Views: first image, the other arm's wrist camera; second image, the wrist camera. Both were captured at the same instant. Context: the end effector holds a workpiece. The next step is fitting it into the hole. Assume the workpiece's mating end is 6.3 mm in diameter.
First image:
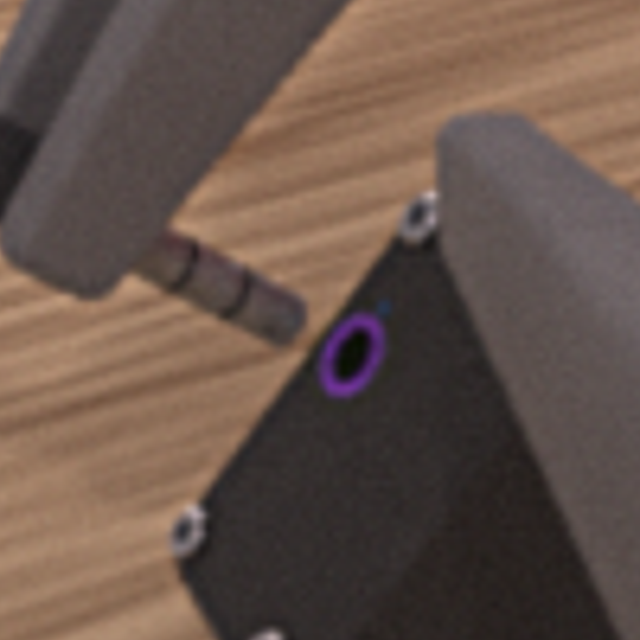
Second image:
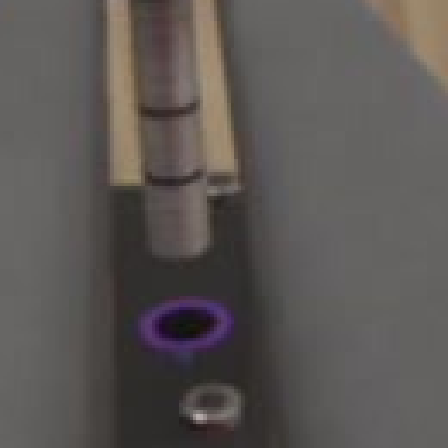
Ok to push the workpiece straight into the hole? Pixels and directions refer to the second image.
Yes. It's lined up and straight, so push it straight in.
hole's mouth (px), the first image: [352, 355]
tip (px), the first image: [293, 324]
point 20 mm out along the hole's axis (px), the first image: [217, 285]
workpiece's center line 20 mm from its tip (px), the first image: [152, 251]
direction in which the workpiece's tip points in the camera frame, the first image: [0.73, 0.39, 0.57]
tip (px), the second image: [180, 250]
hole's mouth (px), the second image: [185, 324]
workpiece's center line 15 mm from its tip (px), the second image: [169, 118]
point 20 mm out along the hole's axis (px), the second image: [170, 153]
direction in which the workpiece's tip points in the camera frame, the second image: [0.04, 0.93, 0.36]
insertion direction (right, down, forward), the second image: [0.04, 0.93, 0.36]
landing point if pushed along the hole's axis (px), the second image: [186, 324]
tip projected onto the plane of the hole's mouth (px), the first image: [352, 354]
